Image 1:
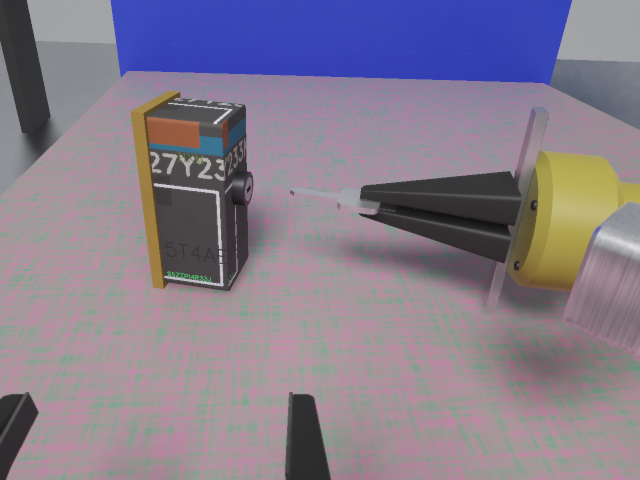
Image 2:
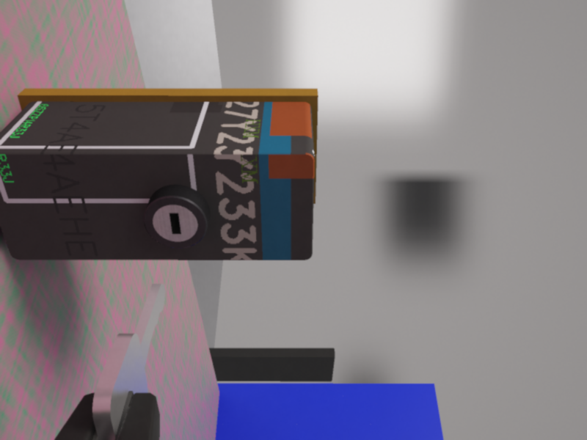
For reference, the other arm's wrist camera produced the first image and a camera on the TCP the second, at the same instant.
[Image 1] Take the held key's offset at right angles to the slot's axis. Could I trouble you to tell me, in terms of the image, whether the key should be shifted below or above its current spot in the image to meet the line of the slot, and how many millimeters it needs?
Below, 2 mm
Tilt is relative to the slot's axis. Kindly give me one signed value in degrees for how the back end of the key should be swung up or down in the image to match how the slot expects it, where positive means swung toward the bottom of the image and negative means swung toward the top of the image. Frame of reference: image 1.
-2°
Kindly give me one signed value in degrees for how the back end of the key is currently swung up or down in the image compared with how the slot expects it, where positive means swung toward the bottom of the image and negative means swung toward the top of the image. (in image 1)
+2°
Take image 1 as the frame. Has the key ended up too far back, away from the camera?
Yes
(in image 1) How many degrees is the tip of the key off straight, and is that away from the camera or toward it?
3°, away from the camera
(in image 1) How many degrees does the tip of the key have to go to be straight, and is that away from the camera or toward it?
3°, toward the camera
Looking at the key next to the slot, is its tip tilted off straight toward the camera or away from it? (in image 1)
Its tip is tilted off away from the camera.
